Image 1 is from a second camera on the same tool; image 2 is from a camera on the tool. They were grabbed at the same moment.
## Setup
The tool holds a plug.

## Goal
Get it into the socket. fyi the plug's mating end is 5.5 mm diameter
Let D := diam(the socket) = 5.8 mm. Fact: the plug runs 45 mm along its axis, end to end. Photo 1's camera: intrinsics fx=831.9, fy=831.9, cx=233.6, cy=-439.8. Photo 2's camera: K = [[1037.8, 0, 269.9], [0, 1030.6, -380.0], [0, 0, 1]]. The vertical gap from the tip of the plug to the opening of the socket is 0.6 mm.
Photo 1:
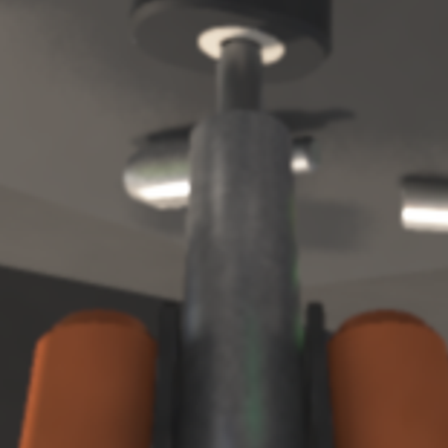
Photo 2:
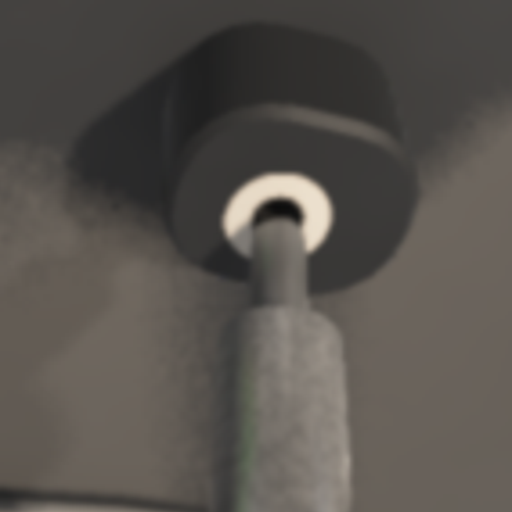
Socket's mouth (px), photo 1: (241, 46)
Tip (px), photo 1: (240, 48)
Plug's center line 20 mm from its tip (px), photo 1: (241, 231)
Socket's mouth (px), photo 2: (277, 218)
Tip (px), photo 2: (278, 229)
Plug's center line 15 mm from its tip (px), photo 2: (279, 391)
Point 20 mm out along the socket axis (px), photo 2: (301, 405)
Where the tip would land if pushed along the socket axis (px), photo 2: (277, 225)
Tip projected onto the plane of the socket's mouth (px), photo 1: (241, 43)

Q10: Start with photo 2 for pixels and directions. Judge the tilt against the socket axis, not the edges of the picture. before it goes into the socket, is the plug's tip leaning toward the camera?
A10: yes

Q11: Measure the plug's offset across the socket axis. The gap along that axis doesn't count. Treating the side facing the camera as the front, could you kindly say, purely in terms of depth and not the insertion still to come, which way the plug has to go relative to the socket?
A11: Toward the front

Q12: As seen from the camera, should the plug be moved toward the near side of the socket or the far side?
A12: near

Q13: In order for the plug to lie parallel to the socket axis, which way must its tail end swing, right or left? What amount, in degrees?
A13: 7 degrees right

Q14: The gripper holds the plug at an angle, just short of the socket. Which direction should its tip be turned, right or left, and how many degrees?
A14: Left, 7 degrees

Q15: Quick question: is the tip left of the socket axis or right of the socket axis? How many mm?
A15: 0 mm
